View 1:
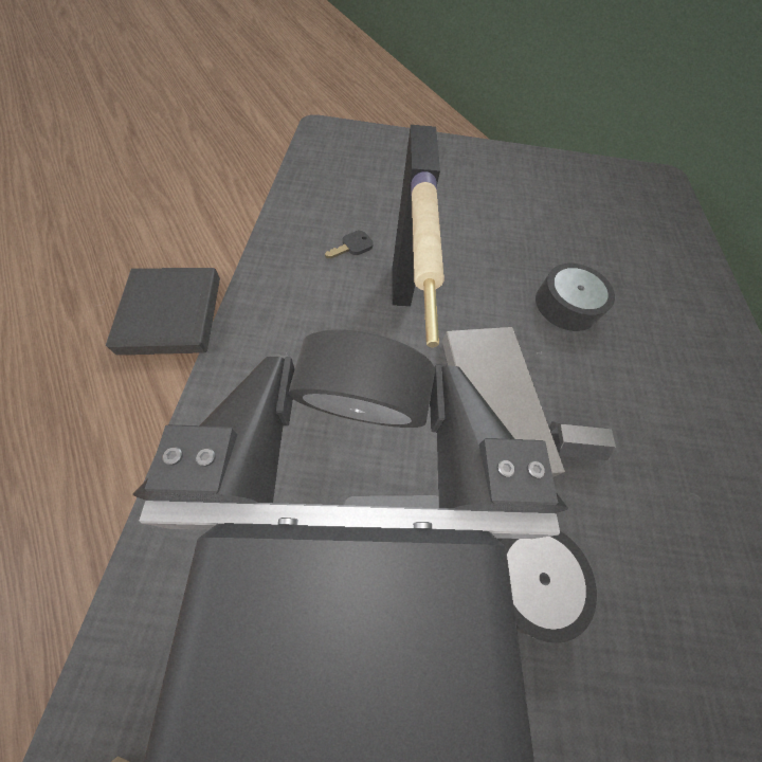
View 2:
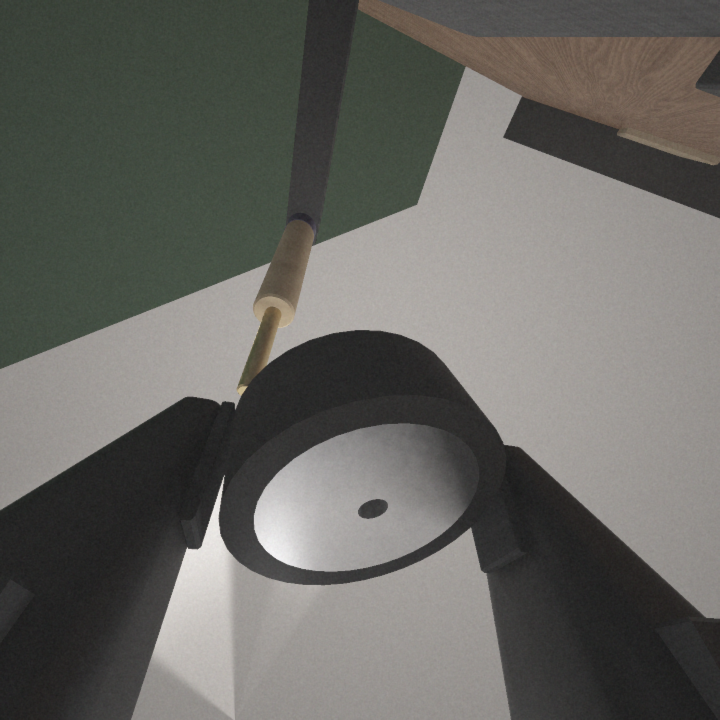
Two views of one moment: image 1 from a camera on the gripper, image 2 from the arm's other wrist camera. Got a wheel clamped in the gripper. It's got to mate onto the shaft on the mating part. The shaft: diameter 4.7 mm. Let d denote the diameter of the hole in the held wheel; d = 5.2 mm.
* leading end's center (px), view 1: x=368, y=358
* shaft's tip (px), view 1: x=432, y=344
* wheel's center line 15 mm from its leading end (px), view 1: x=359, y=398
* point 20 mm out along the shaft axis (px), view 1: x=435, y=393
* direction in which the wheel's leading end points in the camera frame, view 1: [0.20, -0.94, 0.27]
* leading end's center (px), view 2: x=350, y=427
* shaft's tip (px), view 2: x=247, y=392
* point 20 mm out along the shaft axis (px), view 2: x=218, y=477
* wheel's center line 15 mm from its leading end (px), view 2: x=367, y=486
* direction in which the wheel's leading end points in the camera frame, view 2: [-0.22, -0.53, 0.82]
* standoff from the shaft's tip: 6.4 mm
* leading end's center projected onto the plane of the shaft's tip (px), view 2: x=351, y=404
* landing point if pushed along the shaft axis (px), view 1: x=369, y=343

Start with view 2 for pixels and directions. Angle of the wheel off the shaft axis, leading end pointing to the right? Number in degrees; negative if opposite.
-10

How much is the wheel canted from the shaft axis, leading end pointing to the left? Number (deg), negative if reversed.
10

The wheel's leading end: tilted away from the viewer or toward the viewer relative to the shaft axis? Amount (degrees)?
away, 12 degrees
